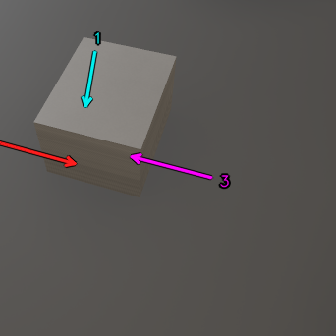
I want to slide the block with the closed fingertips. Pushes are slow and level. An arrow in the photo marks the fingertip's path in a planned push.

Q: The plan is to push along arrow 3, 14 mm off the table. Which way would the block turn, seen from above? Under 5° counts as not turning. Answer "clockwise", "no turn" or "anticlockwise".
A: clockwise

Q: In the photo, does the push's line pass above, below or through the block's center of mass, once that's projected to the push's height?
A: Below it

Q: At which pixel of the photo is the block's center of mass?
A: [110, 114]

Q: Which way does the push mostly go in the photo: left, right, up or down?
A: left

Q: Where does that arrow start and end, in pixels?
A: From [210, 177] to [132, 156]
